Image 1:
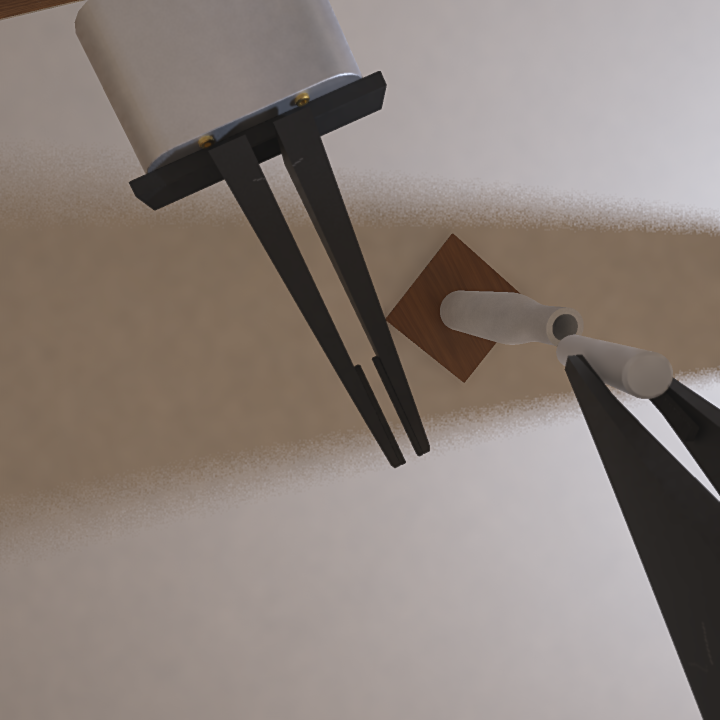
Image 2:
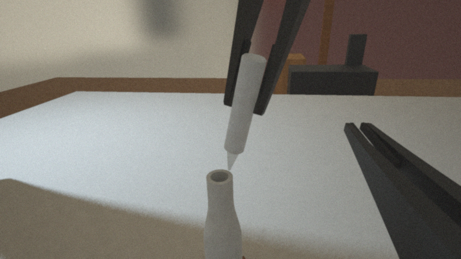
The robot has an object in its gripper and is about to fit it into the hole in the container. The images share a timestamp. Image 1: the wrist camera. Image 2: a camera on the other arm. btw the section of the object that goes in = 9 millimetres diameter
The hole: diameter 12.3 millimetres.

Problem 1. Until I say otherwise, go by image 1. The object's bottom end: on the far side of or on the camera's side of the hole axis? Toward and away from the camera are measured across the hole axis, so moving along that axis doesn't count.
Camera's side

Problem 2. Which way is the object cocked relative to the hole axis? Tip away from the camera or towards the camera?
Away
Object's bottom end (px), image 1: (558, 346)
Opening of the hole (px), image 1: (565, 327)
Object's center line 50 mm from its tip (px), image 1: (605, 361)
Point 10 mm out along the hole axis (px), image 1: (578, 329)
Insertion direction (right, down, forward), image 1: [-0.14, -0.18, 0.97]
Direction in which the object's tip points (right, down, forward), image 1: [0.10, -0.15, 0.98]
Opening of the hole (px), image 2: (219, 176)
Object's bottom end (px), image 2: (229, 169)
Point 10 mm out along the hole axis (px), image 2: (218, 163)
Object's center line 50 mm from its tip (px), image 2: (243, 104)
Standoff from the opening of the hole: 1.5 mm
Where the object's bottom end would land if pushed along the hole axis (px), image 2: (229, 171)
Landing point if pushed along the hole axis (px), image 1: (557, 346)
